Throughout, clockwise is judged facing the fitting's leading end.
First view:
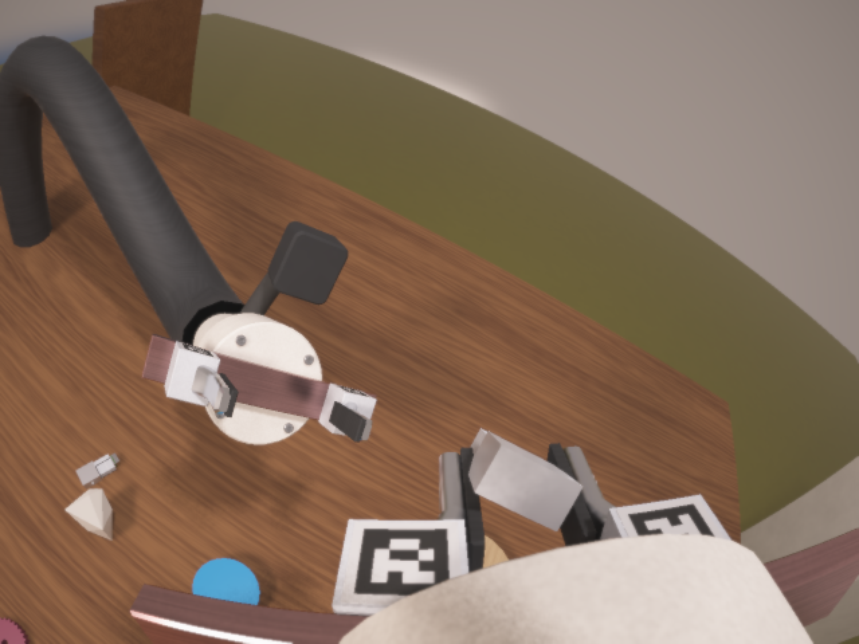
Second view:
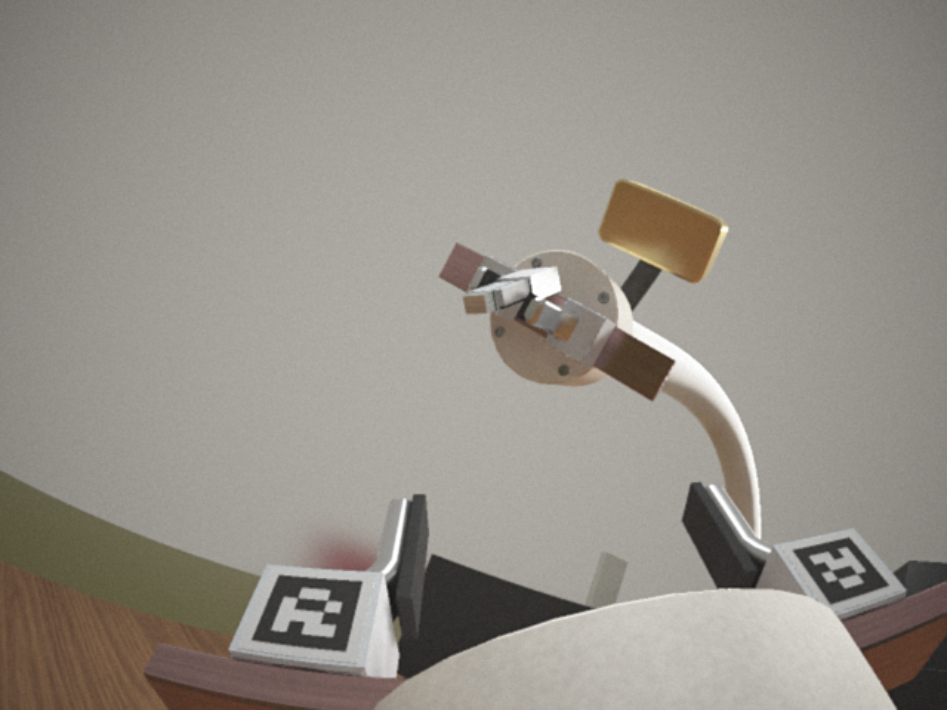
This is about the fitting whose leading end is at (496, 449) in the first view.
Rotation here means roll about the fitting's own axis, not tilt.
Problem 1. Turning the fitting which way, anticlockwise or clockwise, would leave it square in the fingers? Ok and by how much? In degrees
30° clockwise

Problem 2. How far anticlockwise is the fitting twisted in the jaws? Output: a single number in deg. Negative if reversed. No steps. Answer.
30
